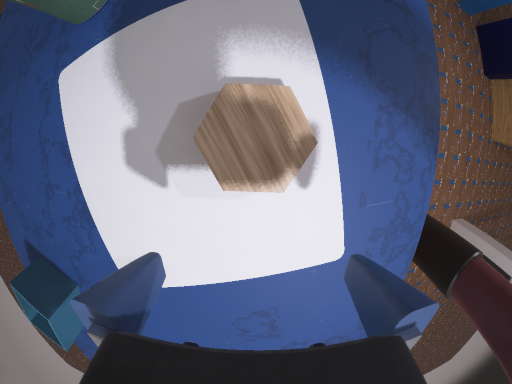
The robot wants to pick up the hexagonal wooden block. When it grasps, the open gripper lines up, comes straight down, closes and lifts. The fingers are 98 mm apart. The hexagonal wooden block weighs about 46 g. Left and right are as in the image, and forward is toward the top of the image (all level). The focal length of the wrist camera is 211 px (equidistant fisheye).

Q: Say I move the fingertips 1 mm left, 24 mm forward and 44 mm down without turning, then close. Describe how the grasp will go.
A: The fingers miss it, and close on air.

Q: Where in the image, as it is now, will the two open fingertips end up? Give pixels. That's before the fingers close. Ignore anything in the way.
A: (180, 196) and (326, 197)

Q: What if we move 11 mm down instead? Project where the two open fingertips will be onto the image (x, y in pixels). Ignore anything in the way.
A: (170, 254) and (339, 255)

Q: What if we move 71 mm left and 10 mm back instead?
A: (81, 263) and (214, 285)
